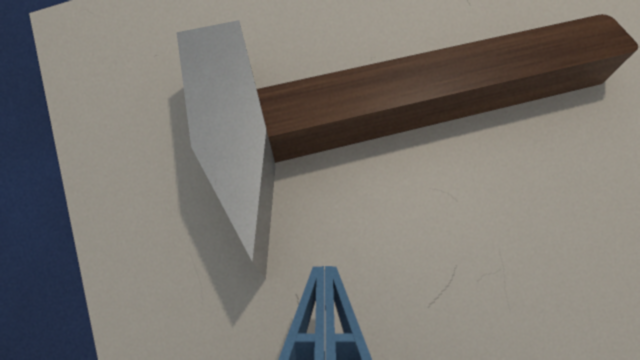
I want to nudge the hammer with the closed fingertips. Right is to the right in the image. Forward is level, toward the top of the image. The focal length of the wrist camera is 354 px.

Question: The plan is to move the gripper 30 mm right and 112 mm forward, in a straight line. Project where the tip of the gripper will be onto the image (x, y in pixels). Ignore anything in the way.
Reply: (393, 11)

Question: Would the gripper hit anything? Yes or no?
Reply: Yes
